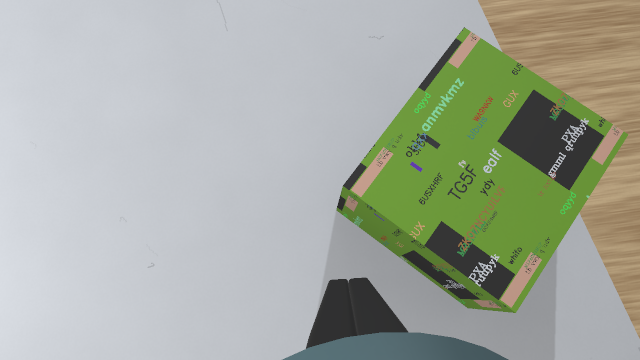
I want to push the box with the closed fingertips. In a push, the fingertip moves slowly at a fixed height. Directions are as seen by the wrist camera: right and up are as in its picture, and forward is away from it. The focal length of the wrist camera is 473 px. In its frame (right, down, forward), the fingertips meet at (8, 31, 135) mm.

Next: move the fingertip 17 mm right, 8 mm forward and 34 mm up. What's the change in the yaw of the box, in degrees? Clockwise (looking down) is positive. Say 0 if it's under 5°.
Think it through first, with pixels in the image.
The push goes from (348, 289) to (401, 172).
In the image, it goes mostly up.
The center of mass is at (466, 176). Projected to the push's height, it's at (482, 164).
The push's line passes left of the center of mass.
Pushing up, left of the center of mass, turns it clockwise.
Answer: 17
